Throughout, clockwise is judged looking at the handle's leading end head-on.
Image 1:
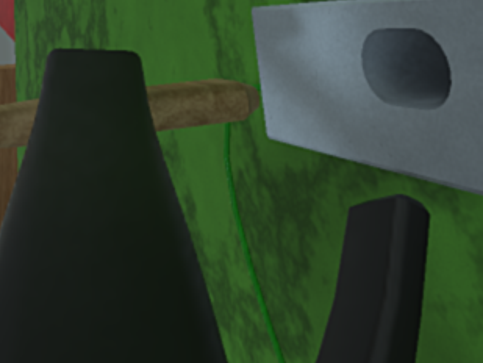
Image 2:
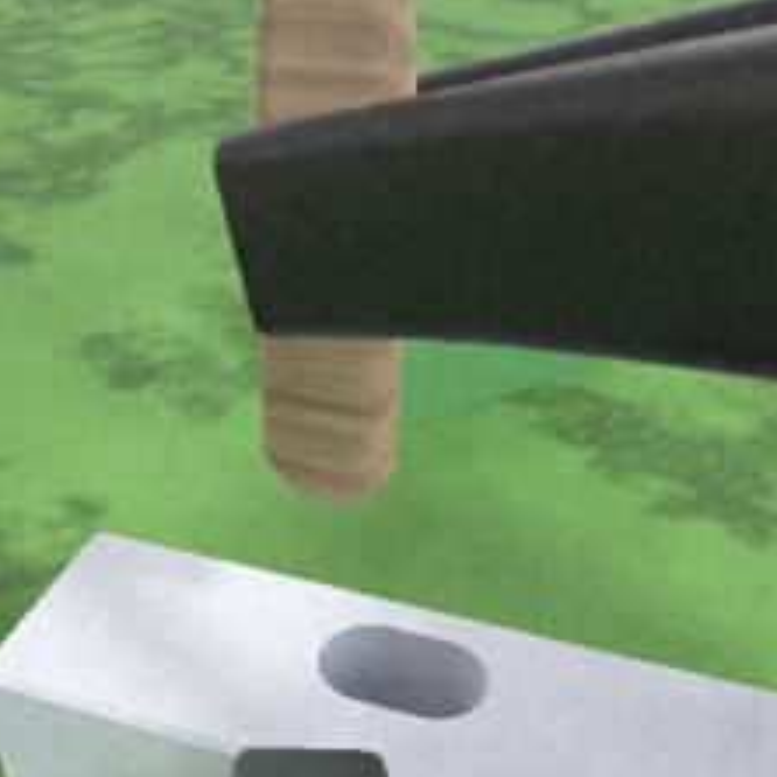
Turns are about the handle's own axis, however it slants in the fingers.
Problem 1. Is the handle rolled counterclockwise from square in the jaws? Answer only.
No
